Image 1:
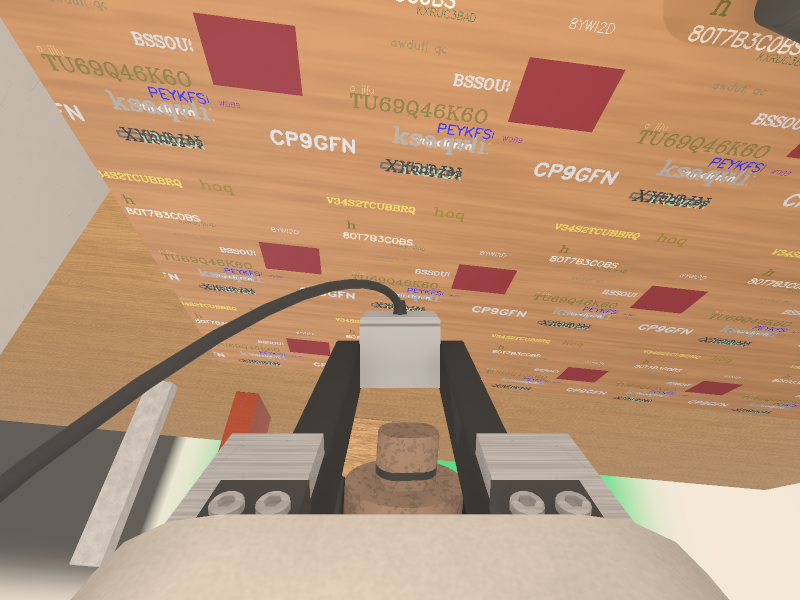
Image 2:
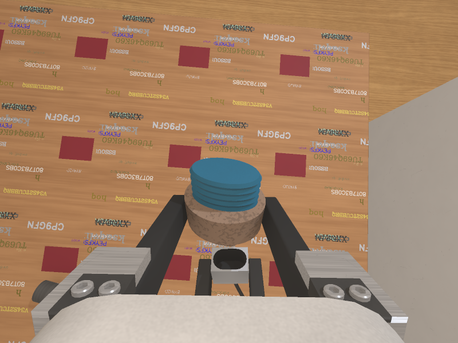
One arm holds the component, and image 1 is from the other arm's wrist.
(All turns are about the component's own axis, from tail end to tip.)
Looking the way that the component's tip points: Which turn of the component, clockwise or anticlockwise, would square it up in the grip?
anticlockwise
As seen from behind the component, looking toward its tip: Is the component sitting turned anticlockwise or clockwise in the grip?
clockwise
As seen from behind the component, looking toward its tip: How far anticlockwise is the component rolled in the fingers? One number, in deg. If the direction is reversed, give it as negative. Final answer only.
-10
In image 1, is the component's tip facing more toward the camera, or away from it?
toward
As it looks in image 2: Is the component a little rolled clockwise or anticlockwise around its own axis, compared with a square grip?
clockwise
